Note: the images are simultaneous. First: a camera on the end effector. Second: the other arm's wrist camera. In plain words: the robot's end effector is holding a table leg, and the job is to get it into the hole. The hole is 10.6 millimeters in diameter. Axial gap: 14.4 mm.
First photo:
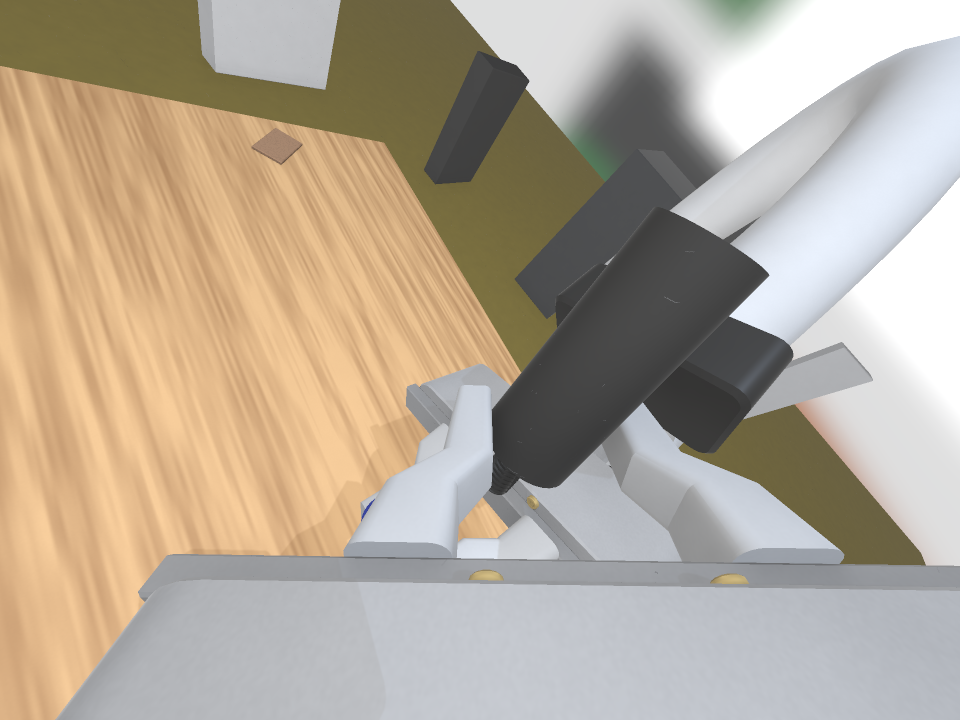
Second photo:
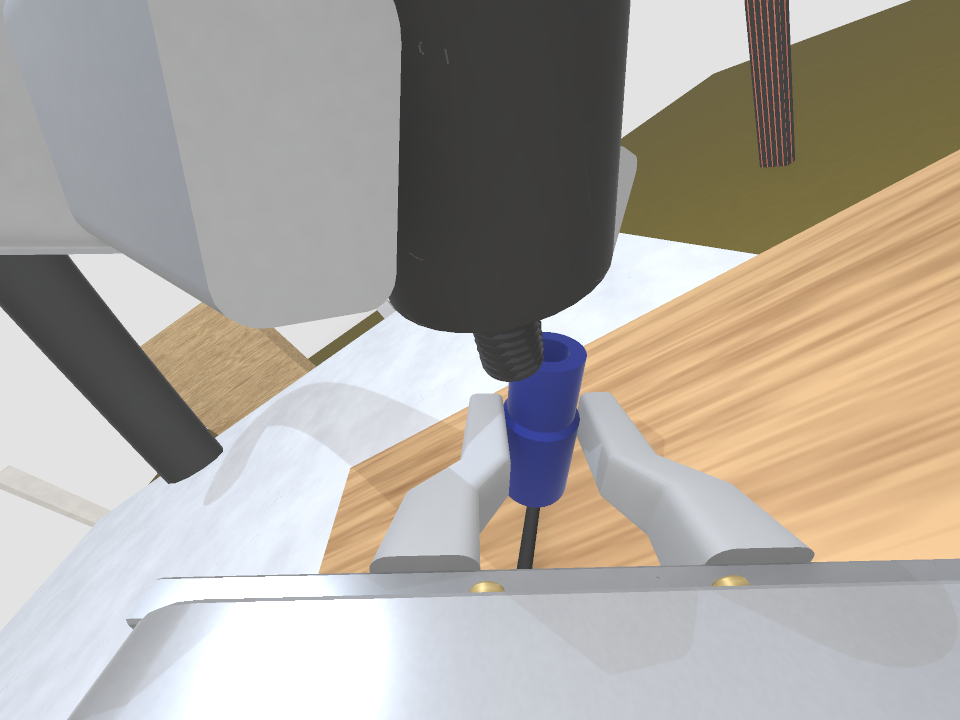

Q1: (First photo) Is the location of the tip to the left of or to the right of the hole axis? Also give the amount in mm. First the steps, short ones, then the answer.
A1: Tip at (494, 480), hole at (394, 519)
Gap along the axis ≈ 14.4 mm
Pushed straight in, it lands at (483, 509)
Its miss has a component of 83.3 px to the right
Scale that way ≈ 3.25 px/mm
Offset = 83.3 / 3.25 = 25.6 mm
=> Right, 25.6 mm
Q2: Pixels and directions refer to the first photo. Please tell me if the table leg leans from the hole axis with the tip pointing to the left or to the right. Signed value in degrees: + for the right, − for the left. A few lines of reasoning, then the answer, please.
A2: Tip at (494, 480)
50 mm back along its center line: (603, 357)
If it were straight, that would be at (547, 337)
The difference has a component of 62.3 px to the right
At about 4.42 px/mm, that's 62.3 / 4.42 = 14.1 mm
Its rear end leans asin(14.1 / 50) = 16° that way, so its tip points to the left
=> -16
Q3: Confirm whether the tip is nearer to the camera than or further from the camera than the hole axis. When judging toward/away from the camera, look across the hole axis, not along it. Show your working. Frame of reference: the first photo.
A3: The first photo: tip at (494, 480), hole at (394, 519)
The second photo: tip at (512, 359), hole at (548, 350)
Let g be the gap along the axis, d the offset away from the first photo's camera, and s the offset to the right in the first photo
s ≈ 25.6 mm
In the first photo it looks 11.7 mm out along the axis: 0.52 g + 0.83 d - 0.19 s = 11.7
In the second photo it looks -2.1 mm out along the axis: 0.85 g - 0.29 d - 0.44 s = -2.1
Solving: g = 14.5 mm, d = 10.9 mm
=> Further
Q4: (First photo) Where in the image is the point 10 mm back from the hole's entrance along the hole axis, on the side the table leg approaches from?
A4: (397, 498)
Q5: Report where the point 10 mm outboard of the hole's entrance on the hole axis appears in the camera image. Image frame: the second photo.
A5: (552, 313)
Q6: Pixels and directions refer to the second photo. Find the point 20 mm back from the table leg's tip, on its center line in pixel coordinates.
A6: (491, 242)
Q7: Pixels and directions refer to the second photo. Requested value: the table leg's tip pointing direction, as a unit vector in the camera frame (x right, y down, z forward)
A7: [0.19, 0.69, 0.70]
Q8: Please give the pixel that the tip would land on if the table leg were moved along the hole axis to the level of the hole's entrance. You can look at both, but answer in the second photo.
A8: (509, 424)
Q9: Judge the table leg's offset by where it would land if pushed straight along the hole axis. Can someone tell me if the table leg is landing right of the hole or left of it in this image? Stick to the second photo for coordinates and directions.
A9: It's landing left of it.
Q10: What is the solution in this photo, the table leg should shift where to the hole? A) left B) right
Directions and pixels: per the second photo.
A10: B
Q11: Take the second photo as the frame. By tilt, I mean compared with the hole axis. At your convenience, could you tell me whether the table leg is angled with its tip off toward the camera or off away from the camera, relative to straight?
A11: Away
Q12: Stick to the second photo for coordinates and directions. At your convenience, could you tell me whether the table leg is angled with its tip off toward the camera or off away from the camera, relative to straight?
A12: Away
